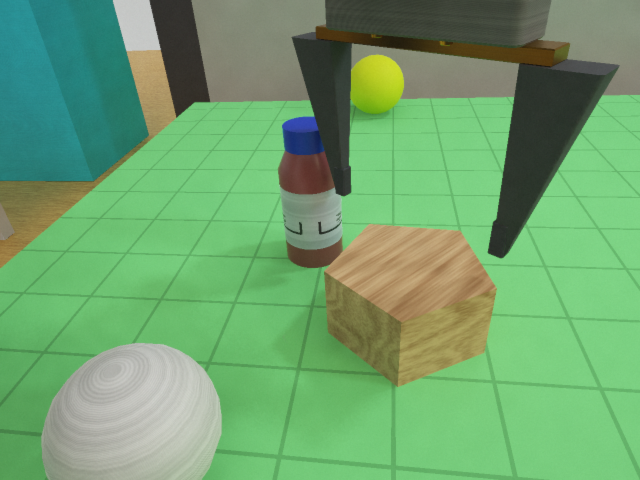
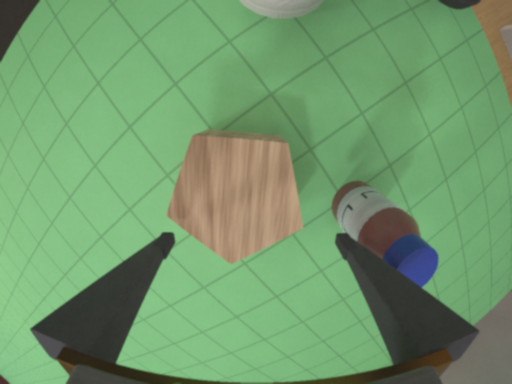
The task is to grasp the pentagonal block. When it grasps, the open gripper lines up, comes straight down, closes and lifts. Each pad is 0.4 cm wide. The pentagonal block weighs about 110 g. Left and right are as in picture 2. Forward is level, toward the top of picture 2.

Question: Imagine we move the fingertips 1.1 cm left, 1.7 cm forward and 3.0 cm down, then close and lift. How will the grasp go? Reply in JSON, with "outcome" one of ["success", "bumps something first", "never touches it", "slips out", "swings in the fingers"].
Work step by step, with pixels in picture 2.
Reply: Open fingertips: [170, 191] and [308, 191]
Their height above the table: 2.6 cm
Way in: clear.
The fingers overlap it by 1.6 cm from their tips.
Width at the pads: 7.5 cm
Once gripped, the pads press on it about 20° from head-on.
Weight: about 110 g
Center of mass: [237, 189], 0.1 cm horizontally from the middle of where it's gripped
The pads can hold that.
Answer: {"outcome": "success"}

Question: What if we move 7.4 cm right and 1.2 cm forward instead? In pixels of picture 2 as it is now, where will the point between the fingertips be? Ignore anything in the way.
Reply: [384, 217]

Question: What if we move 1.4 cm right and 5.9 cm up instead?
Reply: [296, 321]

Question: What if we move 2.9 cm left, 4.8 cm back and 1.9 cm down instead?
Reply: [214, 284]

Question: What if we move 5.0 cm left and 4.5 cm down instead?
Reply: [186, 207]
